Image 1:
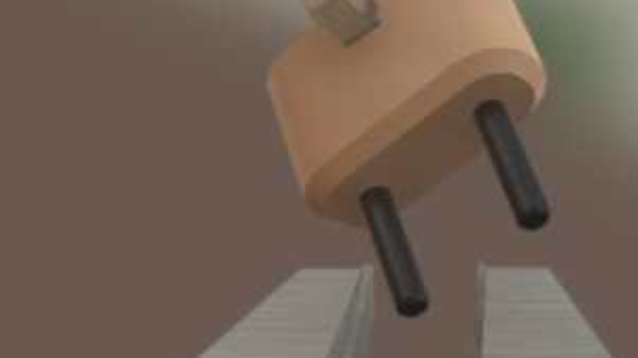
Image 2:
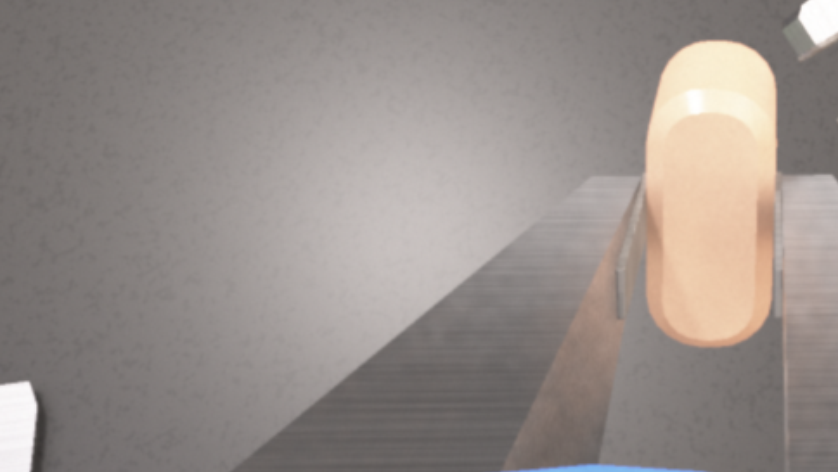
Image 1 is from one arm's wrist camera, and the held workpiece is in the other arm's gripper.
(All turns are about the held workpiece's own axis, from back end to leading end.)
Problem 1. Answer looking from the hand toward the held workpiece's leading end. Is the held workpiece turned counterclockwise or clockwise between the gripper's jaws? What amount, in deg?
1.9° clockwise
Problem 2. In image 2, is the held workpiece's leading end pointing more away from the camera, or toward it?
away
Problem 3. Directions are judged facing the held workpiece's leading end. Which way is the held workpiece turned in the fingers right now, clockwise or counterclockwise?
counterclockwise
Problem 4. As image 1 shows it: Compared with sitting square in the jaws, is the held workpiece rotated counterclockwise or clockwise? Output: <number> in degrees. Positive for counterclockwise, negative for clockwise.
1.9
